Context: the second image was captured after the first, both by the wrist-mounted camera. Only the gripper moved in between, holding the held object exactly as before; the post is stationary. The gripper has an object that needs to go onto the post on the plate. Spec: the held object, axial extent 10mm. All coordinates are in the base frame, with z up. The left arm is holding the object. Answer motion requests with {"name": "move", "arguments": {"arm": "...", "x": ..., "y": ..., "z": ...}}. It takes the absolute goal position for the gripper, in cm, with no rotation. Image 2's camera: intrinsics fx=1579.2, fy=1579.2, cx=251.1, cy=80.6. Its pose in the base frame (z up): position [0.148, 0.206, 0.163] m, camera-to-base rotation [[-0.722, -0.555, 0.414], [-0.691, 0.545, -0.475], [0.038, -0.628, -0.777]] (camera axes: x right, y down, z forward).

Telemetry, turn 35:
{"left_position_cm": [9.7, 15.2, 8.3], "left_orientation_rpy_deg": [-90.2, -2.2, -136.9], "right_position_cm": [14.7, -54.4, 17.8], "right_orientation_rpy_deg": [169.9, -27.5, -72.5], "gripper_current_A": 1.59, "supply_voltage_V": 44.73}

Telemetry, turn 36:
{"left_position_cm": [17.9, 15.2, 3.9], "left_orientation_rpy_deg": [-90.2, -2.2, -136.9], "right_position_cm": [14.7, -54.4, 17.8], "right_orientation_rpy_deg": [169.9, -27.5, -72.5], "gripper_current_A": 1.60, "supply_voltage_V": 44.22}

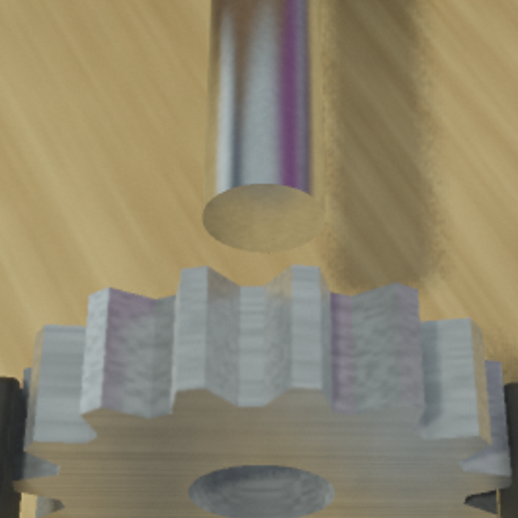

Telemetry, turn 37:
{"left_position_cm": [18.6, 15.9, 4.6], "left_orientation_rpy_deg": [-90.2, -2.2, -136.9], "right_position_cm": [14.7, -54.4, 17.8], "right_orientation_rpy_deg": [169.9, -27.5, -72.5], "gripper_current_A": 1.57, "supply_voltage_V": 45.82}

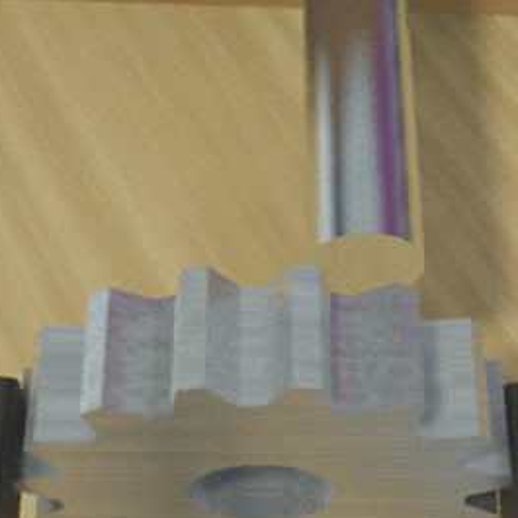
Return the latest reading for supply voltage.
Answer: 45.82 V
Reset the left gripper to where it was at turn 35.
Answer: {"name": "move", "arguments": {"arm": "left", "x": 9.7, "y": 15.2, "z": 8.3}}
